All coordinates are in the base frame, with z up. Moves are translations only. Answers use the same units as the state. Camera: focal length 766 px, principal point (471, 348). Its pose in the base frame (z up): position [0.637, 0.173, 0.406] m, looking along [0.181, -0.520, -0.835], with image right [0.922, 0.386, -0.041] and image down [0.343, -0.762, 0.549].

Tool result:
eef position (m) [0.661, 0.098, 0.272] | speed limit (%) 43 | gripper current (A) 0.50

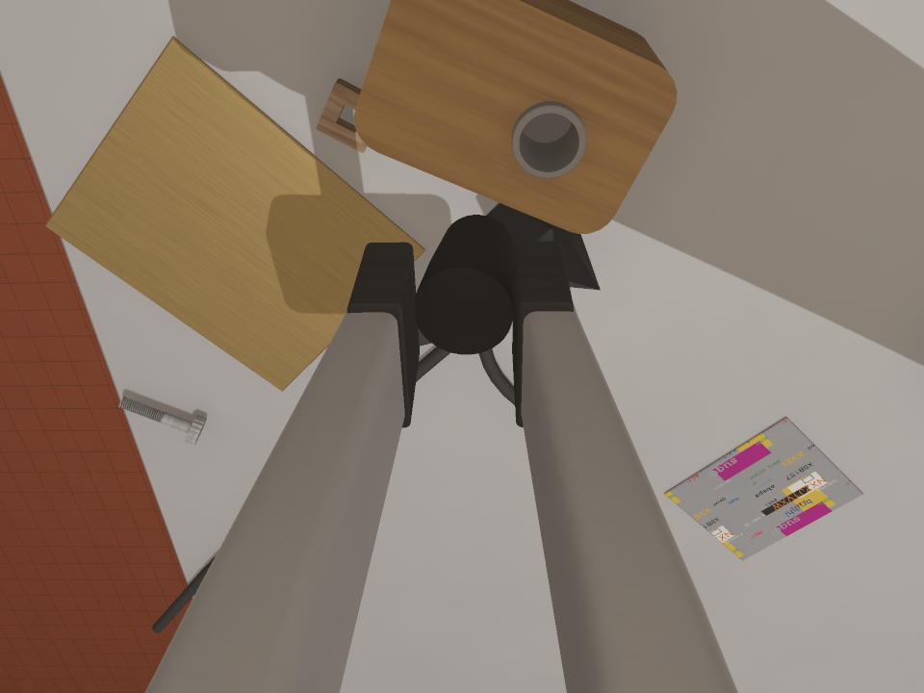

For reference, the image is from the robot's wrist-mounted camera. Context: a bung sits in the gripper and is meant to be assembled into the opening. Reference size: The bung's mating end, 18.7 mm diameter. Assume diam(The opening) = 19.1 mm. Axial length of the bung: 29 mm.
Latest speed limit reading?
43%
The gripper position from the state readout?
[0.661, 0.098, 0.272]
